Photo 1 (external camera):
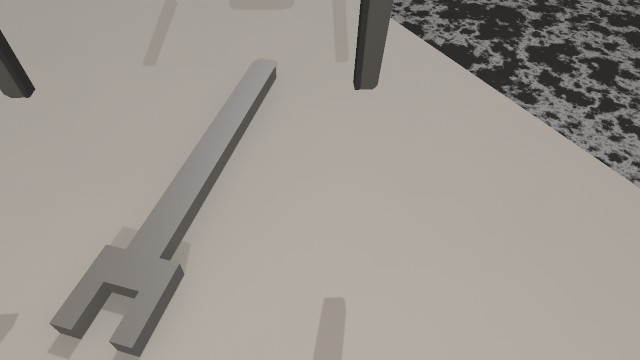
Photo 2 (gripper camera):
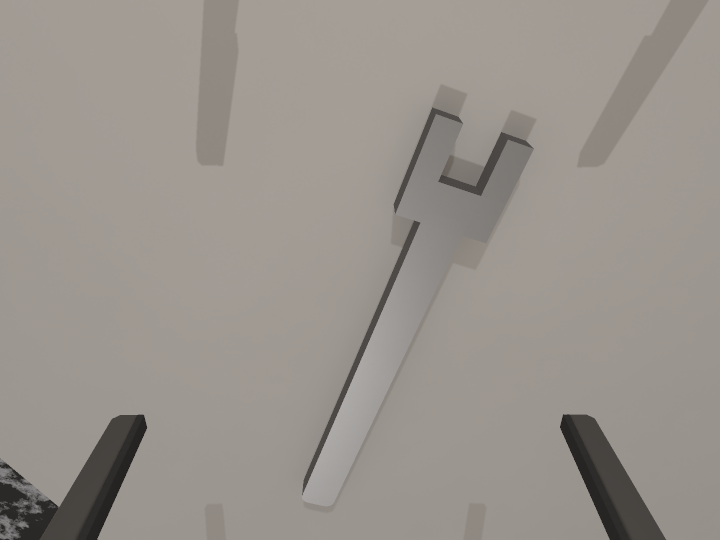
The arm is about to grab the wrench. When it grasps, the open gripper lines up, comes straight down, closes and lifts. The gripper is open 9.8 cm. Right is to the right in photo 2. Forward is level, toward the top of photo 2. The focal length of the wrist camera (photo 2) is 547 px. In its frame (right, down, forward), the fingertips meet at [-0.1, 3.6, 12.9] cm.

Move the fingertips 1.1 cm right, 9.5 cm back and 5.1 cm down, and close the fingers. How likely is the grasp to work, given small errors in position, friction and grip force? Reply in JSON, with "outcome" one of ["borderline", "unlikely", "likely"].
{"outcome": "borderline"}

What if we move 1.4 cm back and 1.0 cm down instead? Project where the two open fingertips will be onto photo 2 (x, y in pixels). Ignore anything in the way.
[168, 432] and [539, 432]

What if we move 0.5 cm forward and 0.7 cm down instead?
[151, 384] and [555, 384]

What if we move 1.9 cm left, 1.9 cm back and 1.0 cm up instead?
[64, 511] and [479, 510]

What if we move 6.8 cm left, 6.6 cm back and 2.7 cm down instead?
[7, 508] and [298, 508]

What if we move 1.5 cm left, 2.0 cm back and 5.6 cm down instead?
[166, 345] and [452, 345]

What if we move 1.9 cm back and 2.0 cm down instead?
[182, 418] and [526, 418]

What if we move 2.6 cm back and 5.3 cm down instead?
[212, 364] and [497, 364]
